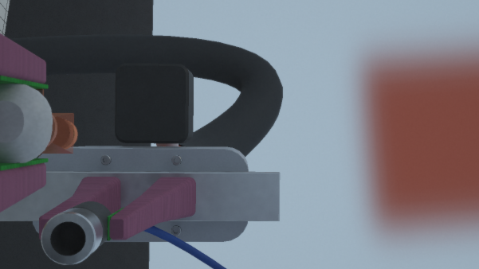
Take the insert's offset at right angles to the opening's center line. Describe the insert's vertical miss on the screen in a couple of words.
Too far up
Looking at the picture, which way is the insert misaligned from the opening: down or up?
Up
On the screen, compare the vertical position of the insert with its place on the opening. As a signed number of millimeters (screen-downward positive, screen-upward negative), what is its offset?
-28 mm
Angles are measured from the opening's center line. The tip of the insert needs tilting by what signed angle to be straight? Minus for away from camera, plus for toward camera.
+6°
